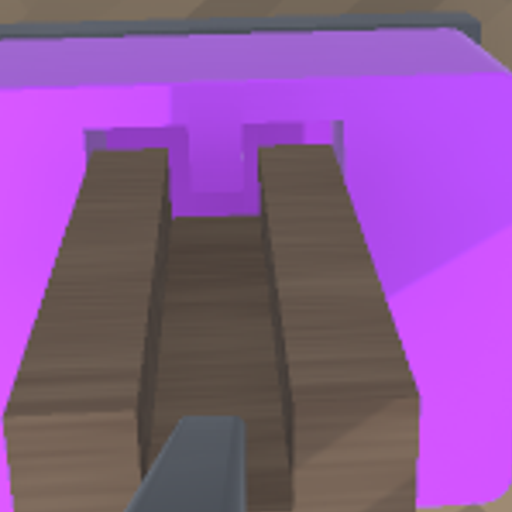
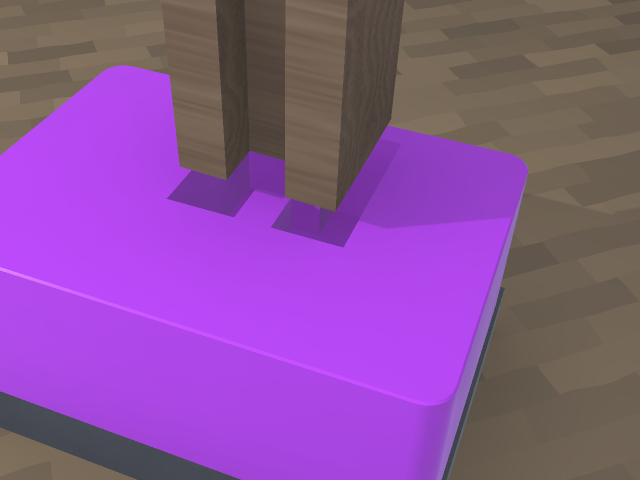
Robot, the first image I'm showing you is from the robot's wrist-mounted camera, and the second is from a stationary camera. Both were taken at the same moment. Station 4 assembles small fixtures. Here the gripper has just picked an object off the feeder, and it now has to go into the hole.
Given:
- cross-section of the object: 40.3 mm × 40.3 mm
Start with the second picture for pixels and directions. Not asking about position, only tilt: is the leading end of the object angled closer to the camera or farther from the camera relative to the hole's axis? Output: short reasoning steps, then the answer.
If it were straight, the object would be seen about 56° from end-on
It's seen about 54° from end-on
Its back end leans 56 - 54 = 2° closer to the camera, so its leading end points farther from the camera
Answer: farther

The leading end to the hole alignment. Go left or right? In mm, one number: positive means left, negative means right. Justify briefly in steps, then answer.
Leading end at (290, 141), hole at (289, 169)
Gap along the axis ≈ 7.8 mm
Pushed straight in, it lands at (289, 167)
Its miss has a component of 0.1 px left
Scale that way ≈ 3.89 px/mm
Offset = 0.1 / 3.89 = 0.0 mm
Answer: 0.0

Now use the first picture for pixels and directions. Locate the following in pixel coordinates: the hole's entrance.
(220, 246)

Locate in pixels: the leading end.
(217, 255)

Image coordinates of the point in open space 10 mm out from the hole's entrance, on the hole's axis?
(219, 266)

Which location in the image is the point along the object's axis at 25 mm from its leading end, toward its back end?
(217, 320)

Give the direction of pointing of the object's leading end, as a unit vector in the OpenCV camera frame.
[-0.10, -0.36, 0.93]

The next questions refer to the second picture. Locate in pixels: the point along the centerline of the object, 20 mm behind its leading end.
(290, 72)

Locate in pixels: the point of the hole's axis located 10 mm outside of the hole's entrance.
(290, 137)

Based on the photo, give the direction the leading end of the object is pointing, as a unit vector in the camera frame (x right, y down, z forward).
[-0.03, 0.73, 0.68]

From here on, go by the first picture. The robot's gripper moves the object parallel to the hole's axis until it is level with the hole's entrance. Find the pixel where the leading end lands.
(217, 240)
